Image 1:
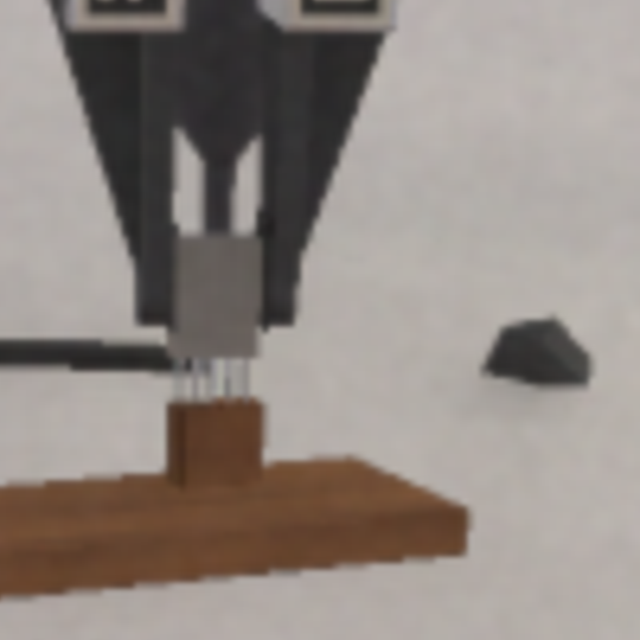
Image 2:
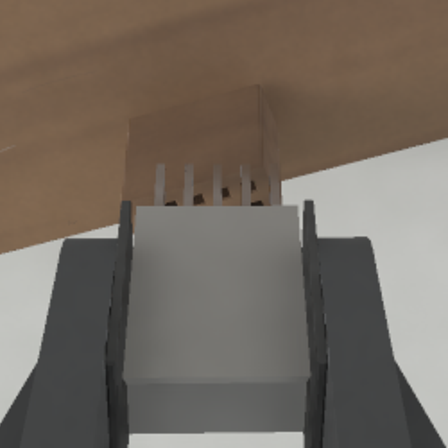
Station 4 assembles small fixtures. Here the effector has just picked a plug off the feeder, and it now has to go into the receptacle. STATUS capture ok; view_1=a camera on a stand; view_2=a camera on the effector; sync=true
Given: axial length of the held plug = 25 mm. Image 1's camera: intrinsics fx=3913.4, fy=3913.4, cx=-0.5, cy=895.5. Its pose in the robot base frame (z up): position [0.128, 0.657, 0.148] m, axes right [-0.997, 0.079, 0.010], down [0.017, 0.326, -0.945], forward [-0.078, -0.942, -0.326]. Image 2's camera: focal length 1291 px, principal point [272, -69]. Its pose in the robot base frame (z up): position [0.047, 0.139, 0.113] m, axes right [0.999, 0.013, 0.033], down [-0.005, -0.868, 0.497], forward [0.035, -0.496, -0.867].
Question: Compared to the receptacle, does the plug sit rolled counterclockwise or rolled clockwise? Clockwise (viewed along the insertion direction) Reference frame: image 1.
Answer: clockwise
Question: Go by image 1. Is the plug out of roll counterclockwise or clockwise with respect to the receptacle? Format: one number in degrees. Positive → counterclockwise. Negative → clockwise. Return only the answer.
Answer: -19
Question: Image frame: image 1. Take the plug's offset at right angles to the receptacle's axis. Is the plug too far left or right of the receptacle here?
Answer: left
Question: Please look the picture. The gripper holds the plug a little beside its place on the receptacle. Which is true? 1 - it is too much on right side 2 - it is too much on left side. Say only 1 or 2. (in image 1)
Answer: 2
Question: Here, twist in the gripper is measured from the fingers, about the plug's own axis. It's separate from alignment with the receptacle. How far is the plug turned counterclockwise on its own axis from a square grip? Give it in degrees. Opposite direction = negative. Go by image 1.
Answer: 0
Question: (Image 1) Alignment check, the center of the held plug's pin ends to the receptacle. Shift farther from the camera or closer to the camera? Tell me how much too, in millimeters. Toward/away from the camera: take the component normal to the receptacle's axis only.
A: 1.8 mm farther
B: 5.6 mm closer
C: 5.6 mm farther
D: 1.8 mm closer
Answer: C
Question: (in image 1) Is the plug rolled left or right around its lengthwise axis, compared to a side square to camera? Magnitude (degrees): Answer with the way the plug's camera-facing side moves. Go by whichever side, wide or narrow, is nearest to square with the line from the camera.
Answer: Hard to tell from this view: somewhere between 8 degrees left and 35 degrees right. A closer look or another angle would help.
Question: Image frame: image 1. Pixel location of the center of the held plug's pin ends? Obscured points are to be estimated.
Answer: [212, 399]
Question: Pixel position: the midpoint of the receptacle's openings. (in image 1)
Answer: [216, 402]
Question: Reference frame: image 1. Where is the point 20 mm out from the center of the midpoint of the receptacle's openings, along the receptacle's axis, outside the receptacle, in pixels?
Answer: [220, 275]
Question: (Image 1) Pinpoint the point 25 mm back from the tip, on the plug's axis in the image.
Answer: [215, 238]
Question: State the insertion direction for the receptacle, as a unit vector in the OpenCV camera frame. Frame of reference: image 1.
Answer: [-0.01, 0.95, 0.33]
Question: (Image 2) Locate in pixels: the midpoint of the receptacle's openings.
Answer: [201, 210]
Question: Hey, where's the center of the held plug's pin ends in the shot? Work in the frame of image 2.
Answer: [217, 177]
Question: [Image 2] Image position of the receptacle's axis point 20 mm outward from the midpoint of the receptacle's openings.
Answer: [198, 380]
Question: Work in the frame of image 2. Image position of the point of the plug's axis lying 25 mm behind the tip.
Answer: [216, 404]
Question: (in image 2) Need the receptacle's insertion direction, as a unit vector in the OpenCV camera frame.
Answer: [-0.03, -0.50, 0.87]
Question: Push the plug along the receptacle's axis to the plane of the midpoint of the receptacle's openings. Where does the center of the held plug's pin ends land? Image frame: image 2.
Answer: [217, 165]
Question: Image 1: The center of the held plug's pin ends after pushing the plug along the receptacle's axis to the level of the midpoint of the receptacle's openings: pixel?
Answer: [211, 409]
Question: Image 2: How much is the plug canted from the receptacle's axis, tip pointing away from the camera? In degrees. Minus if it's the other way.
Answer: -1
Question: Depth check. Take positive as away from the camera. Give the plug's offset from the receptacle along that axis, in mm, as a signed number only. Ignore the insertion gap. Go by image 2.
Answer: -5.4
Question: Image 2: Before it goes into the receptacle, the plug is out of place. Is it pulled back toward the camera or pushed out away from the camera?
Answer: Pulled back
